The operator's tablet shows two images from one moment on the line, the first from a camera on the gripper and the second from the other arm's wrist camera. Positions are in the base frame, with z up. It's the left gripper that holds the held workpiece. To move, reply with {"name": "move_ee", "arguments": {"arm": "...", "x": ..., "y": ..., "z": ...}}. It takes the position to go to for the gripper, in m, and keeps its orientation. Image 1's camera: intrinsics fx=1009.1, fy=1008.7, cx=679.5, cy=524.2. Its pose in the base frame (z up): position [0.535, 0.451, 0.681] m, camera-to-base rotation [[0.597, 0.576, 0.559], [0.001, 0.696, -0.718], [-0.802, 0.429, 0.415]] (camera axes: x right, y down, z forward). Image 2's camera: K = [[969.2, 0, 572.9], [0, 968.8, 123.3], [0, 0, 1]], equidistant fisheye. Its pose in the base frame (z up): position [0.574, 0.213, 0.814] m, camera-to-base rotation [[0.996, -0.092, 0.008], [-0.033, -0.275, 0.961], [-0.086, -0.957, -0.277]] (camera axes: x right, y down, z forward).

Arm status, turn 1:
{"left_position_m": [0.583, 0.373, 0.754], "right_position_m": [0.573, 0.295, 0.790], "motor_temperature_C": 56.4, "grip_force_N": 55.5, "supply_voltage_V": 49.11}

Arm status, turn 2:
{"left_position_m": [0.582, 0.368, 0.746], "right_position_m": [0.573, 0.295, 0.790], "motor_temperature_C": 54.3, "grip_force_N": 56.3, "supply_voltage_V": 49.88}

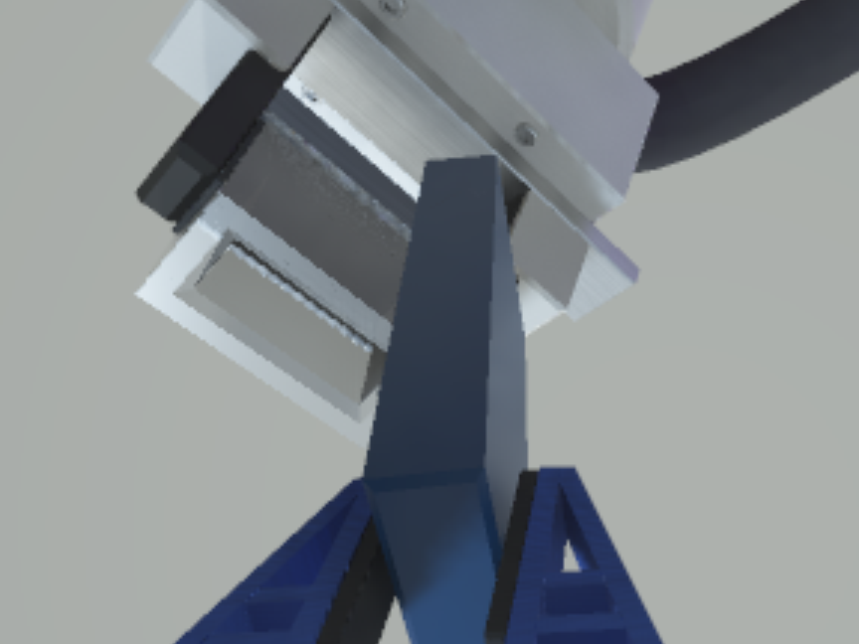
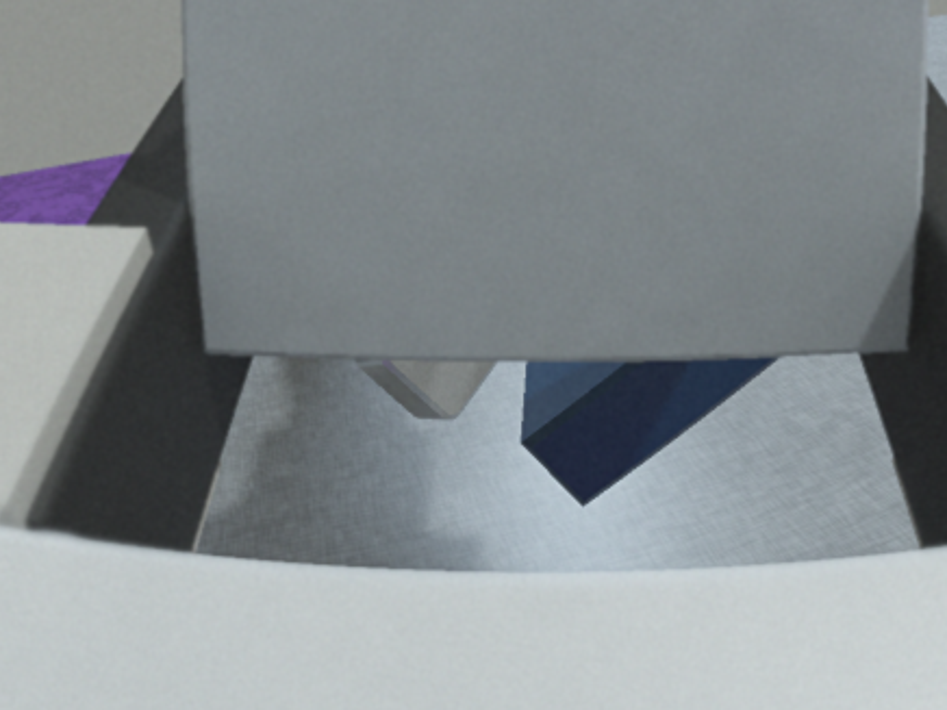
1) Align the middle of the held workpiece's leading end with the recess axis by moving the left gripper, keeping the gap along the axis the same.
{"name": "move_ee", "arguments": {"arm": "left", "x": 0.573, "y": 0.373, "z": 0.779}}
